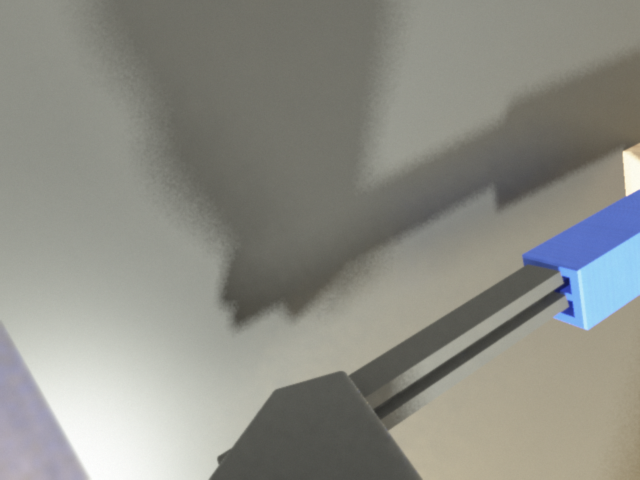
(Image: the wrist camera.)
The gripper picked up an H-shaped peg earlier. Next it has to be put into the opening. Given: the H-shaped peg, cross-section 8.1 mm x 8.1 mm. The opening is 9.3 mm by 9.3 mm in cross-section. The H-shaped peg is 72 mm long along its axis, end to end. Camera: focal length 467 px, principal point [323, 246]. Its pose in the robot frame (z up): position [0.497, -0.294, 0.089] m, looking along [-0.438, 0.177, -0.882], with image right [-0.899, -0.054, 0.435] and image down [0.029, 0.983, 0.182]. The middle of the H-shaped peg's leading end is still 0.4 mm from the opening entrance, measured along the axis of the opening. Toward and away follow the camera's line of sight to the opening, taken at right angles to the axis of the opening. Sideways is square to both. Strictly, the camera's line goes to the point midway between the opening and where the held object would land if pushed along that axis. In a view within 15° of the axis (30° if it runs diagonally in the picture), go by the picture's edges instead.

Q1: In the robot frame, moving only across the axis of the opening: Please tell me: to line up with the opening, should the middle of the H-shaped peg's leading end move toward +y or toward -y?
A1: +y

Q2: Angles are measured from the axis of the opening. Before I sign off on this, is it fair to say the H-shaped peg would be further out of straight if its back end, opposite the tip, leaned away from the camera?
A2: Yes

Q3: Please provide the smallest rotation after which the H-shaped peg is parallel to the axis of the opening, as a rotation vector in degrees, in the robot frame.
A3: [0, -1, -3]

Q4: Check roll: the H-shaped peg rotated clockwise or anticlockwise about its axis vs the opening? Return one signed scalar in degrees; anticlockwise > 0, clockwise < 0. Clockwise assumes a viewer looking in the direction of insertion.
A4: 3

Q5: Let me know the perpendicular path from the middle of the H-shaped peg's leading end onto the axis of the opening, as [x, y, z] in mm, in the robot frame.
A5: [-0.7, 1.7, 0.3]

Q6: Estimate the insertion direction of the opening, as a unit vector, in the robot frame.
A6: [-0.93, -0.37, 0.00]

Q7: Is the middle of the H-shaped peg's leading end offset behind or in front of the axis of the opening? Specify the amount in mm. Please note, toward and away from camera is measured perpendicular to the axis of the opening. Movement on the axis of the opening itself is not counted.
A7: 1 mm in front

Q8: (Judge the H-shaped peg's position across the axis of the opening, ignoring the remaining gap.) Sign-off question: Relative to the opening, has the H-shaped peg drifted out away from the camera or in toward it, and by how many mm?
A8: In toward the camera, 1 mm

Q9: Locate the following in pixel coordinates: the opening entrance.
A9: [552, 291]

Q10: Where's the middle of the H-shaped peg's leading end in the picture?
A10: [548, 284]

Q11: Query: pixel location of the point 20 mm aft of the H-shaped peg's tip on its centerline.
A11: [476, 331]

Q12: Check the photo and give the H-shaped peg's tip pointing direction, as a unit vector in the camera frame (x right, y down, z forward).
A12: [0.85, -0.43, 0.31]

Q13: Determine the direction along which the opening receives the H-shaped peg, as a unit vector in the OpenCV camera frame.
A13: [0.85, -0.39, 0.34]

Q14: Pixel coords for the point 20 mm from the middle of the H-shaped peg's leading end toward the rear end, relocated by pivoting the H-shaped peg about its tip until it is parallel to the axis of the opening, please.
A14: [476, 328]

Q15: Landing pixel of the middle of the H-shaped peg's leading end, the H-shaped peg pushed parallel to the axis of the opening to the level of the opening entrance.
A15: [549, 283]
